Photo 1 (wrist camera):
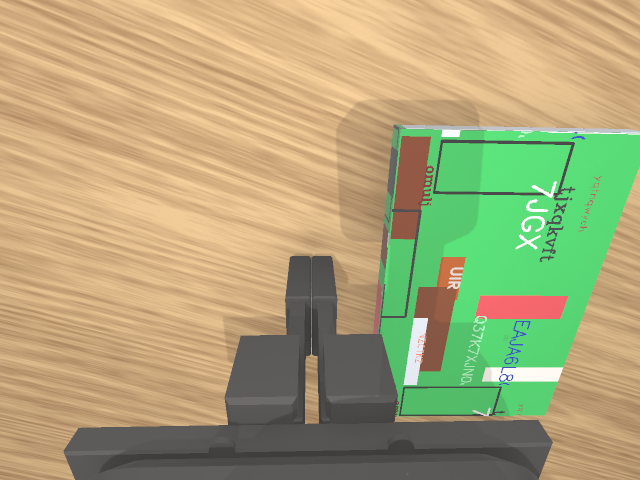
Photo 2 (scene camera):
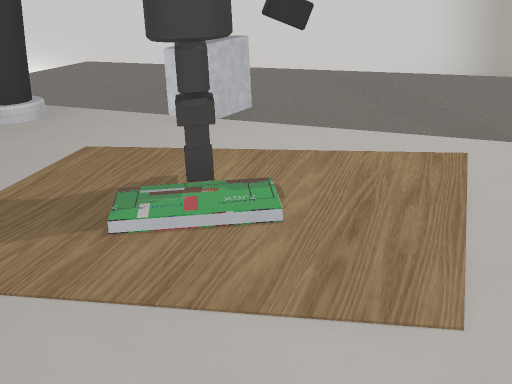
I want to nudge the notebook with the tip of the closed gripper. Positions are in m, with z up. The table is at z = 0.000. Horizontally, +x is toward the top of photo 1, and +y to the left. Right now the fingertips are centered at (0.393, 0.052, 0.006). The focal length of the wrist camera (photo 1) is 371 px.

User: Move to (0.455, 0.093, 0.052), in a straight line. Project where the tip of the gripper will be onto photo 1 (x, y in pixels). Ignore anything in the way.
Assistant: (106, 140)

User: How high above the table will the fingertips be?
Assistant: 0.052 m

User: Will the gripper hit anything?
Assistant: No.
